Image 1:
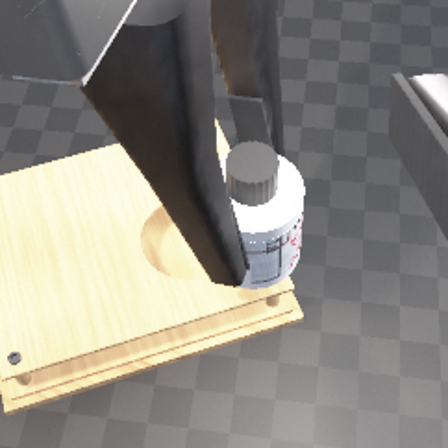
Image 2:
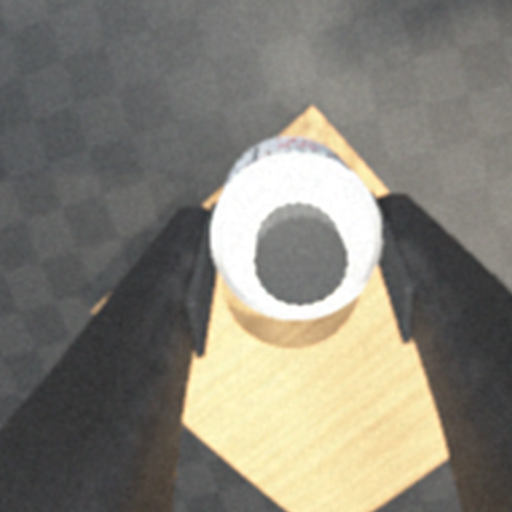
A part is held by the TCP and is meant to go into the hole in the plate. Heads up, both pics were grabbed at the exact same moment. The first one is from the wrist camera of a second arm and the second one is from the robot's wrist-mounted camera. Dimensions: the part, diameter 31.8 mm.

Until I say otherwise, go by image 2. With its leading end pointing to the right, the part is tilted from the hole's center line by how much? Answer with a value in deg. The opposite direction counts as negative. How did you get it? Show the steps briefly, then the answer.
Leading end at (290, 200)
30 mm back along its center line: (295, 232)
If it were straight, that would be at (292, 232)
The difference has a component of 3.4 px to the right
At about 5.16 px/mm, that's 3.4 / 5.16 = 0.7 mm
Its rear end leans asin(0.7 / 30) = 1° that way, so its leading end points to the left
Answer: -1
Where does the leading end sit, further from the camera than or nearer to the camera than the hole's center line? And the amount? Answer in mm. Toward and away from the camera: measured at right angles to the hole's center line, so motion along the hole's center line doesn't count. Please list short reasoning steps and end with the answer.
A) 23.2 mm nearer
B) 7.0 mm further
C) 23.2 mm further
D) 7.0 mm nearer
Image 2: leading end at (290, 200), hole at (291, 286)
Image 1: leading end at (252, 251), hole at (190, 236)
Let g be the gap along the axis, d the offset away from image 2's camera, and s the offset to the right in image 2
s ≈ 0.8 mm
In image 2 it looks -20.6 mm out along the axis: 0.34 g + 0.94 d - 0.01 s = -20.6
In image 1 it looks -7.0 mm out along the axis: 0.56 g + 0.36 d - 0.74 s = -7.0
Solving: g = 3.4 mm, d = -23.2 mm
Answer: A
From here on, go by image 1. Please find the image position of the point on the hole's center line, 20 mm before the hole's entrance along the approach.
(187, 202)
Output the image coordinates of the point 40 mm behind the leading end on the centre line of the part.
(252, 181)
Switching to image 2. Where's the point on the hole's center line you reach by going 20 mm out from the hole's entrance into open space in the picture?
(292, 316)
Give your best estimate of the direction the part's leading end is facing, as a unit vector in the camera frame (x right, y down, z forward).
[-0.05, -0.29, 0.96]
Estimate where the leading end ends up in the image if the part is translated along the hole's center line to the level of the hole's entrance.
(290, 197)
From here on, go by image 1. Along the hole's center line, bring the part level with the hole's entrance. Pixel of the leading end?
(252, 256)
